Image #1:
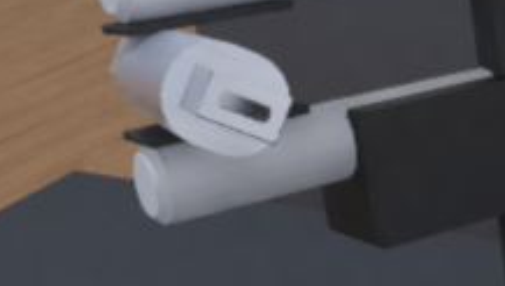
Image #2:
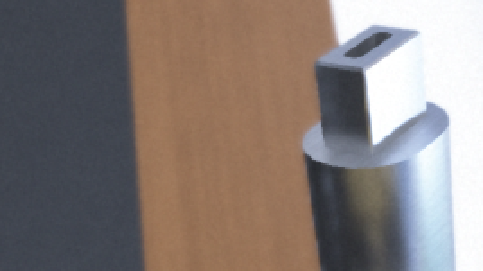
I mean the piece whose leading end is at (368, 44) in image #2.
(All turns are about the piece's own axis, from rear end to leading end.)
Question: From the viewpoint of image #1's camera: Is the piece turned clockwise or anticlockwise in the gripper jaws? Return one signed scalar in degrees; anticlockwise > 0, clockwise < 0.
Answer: -31.4
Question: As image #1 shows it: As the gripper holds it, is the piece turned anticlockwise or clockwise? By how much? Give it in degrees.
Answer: clockwise, 31.4 degrees
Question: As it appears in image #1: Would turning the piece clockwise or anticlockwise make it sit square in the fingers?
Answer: anticlockwise
